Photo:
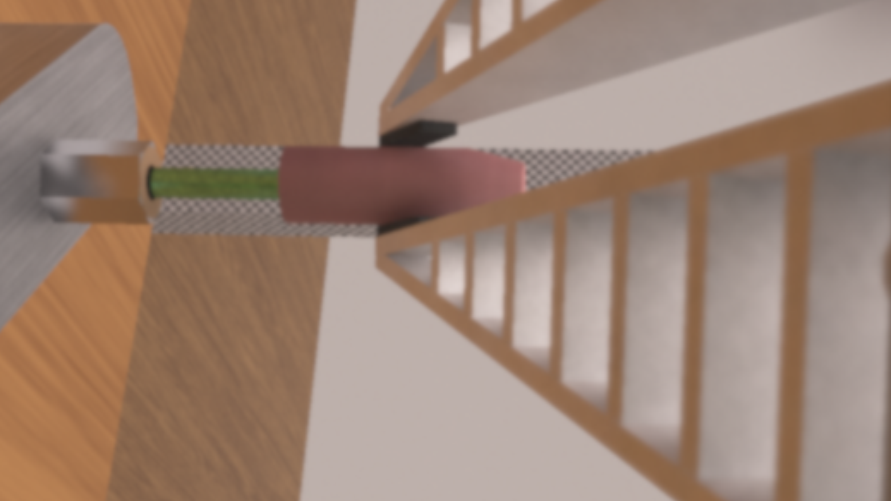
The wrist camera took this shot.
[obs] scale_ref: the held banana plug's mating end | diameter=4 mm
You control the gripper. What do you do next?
It's lined up and straight, so push it straight in.
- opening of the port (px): x=151, y=182
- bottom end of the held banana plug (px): x=152, y=182
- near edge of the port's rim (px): x=145, y=182
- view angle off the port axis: 71 deg
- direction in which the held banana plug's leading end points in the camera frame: [-0.99, -0.03, 0.09]
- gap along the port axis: 0 mm
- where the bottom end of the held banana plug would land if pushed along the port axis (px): x=150, y=182
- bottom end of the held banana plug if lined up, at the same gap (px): x=152, y=182
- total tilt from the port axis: 0 deg
